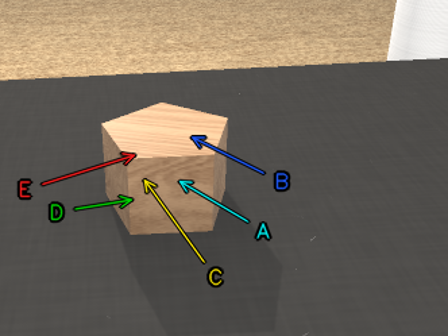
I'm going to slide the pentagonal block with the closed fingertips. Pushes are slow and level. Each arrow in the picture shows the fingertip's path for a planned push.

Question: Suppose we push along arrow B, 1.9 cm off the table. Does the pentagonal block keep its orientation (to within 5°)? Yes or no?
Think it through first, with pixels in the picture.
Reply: The push goes from (263, 173) to (192, 137).
In the picture, it goes mostly left.
The center of mass is at (166, 167).
The push's line passes above the center of mass.
Pushing left, above the center of mass, turns it counterclockwise.
Answer: No
